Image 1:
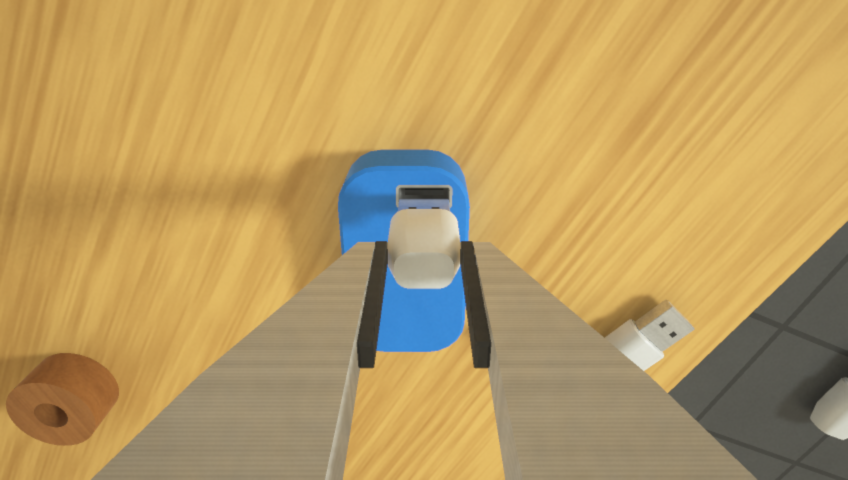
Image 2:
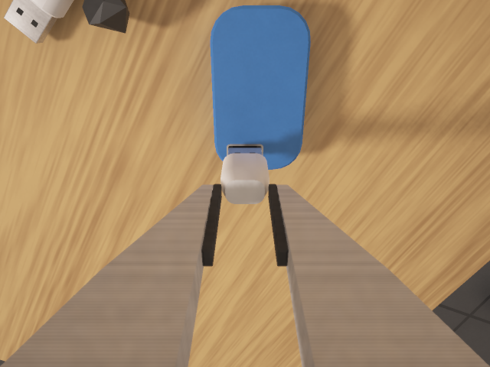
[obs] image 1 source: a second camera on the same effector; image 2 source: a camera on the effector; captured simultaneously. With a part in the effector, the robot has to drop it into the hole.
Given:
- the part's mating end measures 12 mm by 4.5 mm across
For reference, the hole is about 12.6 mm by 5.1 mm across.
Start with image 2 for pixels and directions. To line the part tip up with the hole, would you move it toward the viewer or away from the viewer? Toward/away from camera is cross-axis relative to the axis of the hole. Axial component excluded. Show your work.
Image 2: leading end at (244, 153), hole at (244, 152)
Image 1: leading end at (423, 207), hole at (424, 197)
Let g be the gap along the axis, d the offset away from image 2's camera, and s the offset to the right in image 2
s ≈ 0.0 mm
In image 2 it looks 0.5 mm out along the axis: 0.36 g + 0.93 d = 0.5
In image 1 it looks 2.6 mm out along the axis: 0.37 g - 0.93 d + 0.02 s = 2.6
Solving: g = 4.2 mm, d = -1.1 mm
Answer: away

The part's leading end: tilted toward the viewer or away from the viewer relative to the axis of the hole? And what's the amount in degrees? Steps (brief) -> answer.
If it were straight, the part would be seen about 22° from end-on
It's seen about 22° from end-on
Its back end leans 22 - 22 = 0°
Answer: 0°

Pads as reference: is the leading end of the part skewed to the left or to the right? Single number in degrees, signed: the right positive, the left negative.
0

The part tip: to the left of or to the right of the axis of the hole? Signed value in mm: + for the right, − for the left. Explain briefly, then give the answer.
Leading end at (244, 153), hole at (244, 152)
Gap along the axis ≈ 4.2 mm
Pushed straight in, it lands at (244, 149)
Its miss has a component of 0.0 px to the right
Scale that way ≈ 2.62 px/mm
Offset = 0.0 / 2.62 = 0.0 mm
Answer: 0.0

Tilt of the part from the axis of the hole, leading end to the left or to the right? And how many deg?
0°

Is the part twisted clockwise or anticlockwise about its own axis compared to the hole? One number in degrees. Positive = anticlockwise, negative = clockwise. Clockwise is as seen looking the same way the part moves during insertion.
0
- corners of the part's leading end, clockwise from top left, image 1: (398, 199), (449, 199), (448, 216), (399, 216)
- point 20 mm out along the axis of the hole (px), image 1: (423, 232)
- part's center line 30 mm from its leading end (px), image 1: (423, 270)
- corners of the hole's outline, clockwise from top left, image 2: (228, 145), (261, 145), (261, 158), (228, 158)
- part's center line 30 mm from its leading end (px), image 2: (244, 192)
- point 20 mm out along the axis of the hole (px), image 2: (245, 174)
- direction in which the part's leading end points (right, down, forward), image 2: [0.00, -0.45, 0.89]
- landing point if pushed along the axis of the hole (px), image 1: (424, 201)
